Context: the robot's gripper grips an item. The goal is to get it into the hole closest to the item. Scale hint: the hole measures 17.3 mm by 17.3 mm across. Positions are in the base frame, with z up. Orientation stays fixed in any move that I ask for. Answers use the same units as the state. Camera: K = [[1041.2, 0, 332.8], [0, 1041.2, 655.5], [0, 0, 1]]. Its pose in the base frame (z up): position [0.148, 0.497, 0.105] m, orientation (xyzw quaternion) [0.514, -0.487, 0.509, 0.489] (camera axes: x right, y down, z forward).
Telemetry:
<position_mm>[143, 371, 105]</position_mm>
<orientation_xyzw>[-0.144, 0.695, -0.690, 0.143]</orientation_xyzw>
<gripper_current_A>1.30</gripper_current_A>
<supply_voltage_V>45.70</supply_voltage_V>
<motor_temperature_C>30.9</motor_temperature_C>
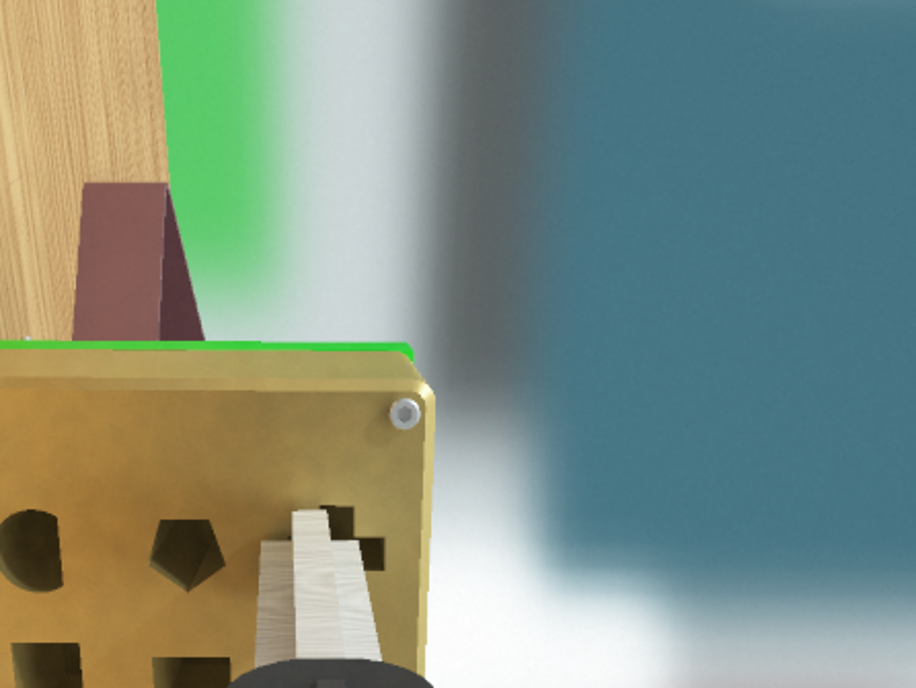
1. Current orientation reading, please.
[-0.144, 0.695, -0.690, 0.143]
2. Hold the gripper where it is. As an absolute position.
[143, 371, 105]
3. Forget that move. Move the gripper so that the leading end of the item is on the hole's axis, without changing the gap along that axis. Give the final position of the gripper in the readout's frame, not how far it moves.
[143, 371, 110]
